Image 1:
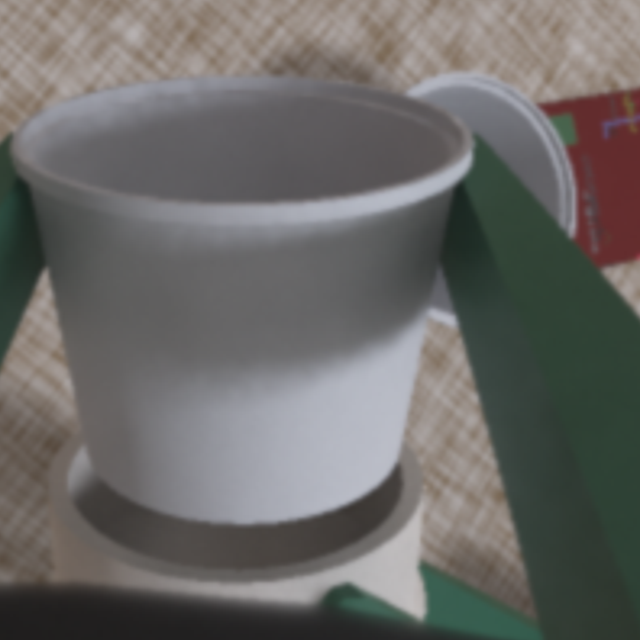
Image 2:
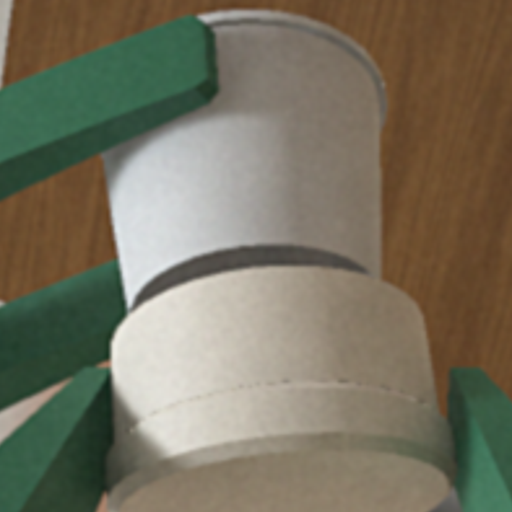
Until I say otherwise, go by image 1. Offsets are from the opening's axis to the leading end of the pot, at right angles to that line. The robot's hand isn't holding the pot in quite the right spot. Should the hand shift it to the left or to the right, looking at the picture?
It should shift it to the left.
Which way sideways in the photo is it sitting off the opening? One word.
right
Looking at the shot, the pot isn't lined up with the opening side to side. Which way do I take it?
Left
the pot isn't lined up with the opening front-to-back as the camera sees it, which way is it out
forward, toward the camera
